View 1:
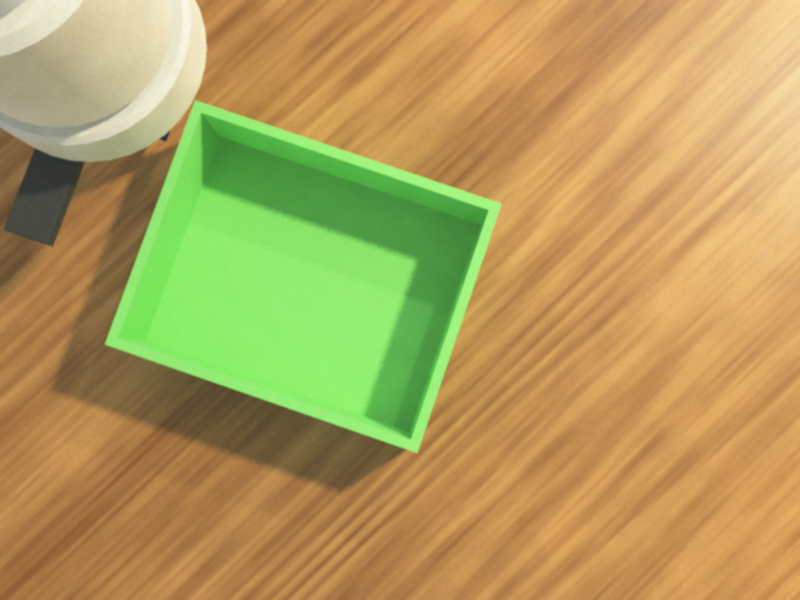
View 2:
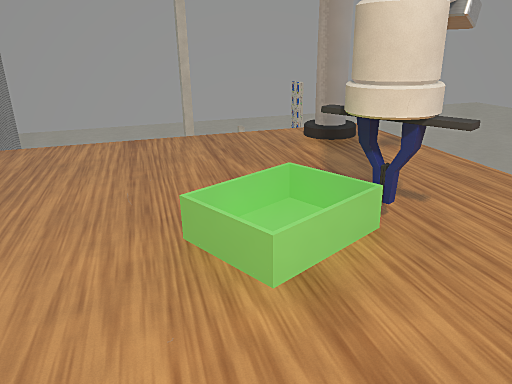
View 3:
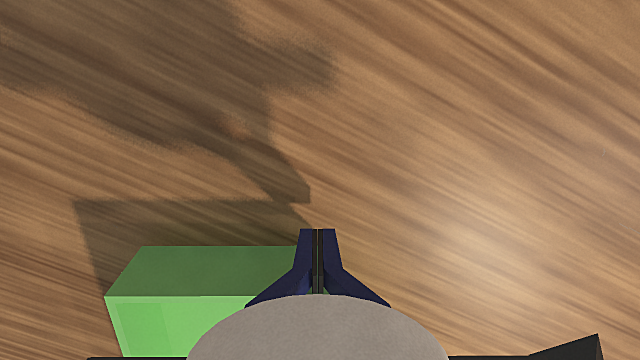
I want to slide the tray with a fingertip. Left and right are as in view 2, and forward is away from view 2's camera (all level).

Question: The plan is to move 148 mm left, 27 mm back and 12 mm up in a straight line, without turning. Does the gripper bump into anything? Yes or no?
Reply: Yes
